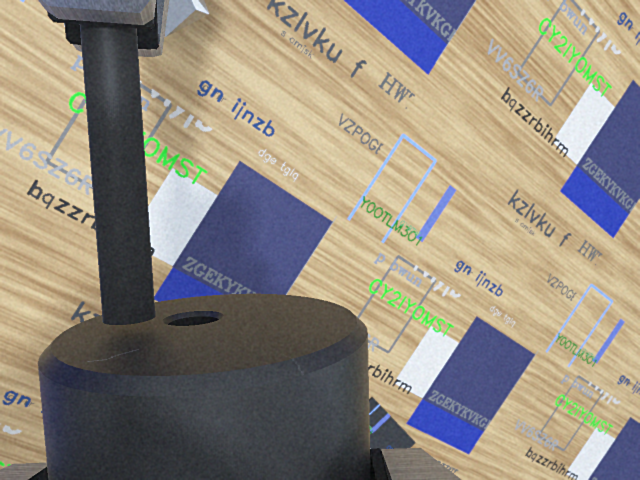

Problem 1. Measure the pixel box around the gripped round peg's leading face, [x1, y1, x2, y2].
[102, 312, 155, 325]
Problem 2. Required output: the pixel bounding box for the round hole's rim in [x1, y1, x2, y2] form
[167, 311, 218, 324]
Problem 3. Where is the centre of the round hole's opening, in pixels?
(193, 317)
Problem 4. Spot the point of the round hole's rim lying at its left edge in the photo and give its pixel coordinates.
(167, 320)
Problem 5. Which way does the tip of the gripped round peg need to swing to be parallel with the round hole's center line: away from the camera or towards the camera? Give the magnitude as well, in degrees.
0.0°
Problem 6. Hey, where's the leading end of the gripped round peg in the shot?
(129, 318)
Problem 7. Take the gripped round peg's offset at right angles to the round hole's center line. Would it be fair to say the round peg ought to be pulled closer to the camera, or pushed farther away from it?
pushed
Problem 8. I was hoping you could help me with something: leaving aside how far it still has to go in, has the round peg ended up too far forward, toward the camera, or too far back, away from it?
forward
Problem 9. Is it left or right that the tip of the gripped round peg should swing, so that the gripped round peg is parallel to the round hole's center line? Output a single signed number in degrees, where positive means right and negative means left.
0.0
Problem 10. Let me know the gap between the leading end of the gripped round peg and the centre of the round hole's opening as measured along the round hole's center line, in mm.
2.0 mm
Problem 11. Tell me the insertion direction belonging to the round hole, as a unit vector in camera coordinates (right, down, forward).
[0.03, 0.99, 0.10]
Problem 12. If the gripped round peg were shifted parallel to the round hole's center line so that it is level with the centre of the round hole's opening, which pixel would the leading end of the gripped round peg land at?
(130, 330)
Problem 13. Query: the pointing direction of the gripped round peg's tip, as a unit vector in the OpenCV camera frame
[0.03, 0.99, 0.10]
